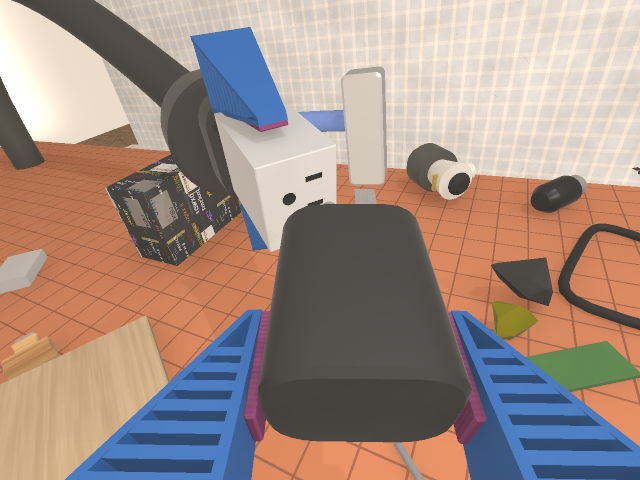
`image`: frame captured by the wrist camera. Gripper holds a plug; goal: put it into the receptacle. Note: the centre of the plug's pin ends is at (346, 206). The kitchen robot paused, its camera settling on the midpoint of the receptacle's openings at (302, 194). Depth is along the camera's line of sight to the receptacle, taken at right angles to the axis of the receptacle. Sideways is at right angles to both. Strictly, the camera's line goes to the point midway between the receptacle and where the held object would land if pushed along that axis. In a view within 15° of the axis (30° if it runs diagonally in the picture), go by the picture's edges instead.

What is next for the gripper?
Tilt the plug's back end 23° right and 18° away from the camera, pivoting on its leading end. Shift the plug 8.8 mm left and 5.2 mm away from the camera. Then slide it straight in.
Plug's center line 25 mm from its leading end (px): (350, 259)
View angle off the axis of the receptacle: 41°
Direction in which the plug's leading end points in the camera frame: [0.02, -0.66, 0.75]
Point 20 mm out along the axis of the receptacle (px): (327, 223)
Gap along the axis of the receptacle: 25.0 mm
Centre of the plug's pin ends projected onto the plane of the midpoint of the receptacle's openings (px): (313, 171)
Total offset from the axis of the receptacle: 10.2 mm
